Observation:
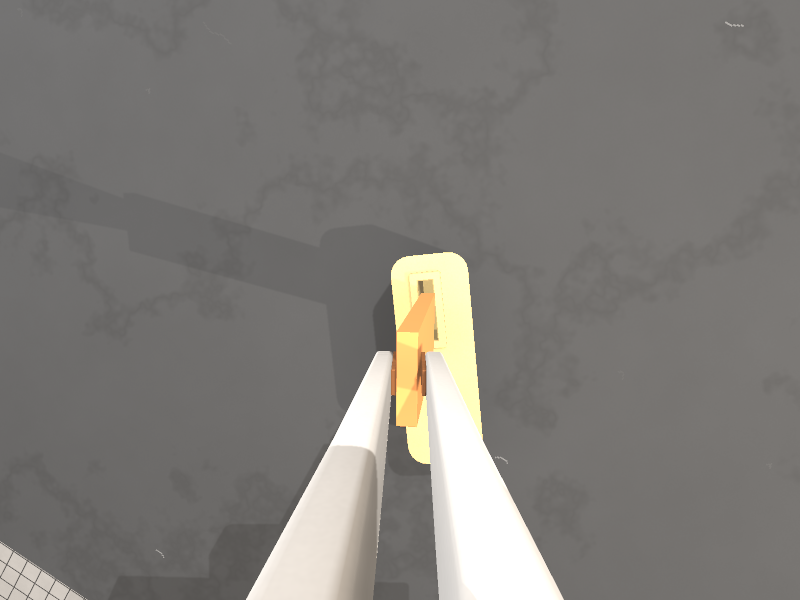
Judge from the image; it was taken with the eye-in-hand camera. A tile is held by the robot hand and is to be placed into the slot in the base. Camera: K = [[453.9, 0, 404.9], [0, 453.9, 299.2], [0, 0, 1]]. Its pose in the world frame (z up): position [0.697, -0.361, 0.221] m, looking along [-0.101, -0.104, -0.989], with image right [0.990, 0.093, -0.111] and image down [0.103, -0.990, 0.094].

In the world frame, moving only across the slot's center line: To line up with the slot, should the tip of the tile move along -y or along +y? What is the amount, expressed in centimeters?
0.43 cm +y
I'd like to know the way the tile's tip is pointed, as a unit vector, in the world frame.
[0.00, 0.05, -1.00]
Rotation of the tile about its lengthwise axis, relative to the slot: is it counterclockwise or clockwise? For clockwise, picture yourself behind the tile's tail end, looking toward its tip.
clockwise
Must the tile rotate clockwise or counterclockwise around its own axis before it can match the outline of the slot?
counterclockwise
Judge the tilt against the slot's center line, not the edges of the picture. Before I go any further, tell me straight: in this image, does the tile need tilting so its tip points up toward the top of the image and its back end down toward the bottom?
No
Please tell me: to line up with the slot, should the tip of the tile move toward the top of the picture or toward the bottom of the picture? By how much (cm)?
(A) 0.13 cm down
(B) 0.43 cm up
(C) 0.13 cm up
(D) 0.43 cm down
B
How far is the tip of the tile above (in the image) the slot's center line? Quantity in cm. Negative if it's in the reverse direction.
-0.43
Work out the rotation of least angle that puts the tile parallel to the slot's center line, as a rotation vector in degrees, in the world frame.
[-3, 0, 0]
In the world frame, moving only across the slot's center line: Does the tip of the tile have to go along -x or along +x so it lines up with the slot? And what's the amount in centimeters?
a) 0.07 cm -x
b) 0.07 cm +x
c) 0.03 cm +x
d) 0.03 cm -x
a
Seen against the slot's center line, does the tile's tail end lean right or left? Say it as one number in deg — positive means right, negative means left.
0
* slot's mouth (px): (427, 311)
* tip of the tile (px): (427, 322)
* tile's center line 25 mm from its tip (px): (422, 336)
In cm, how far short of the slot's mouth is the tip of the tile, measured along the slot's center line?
Unclear from nearly end-on: roughly 0.00 to 1.00 cm. A side view would settle it.
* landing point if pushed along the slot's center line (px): (428, 321)
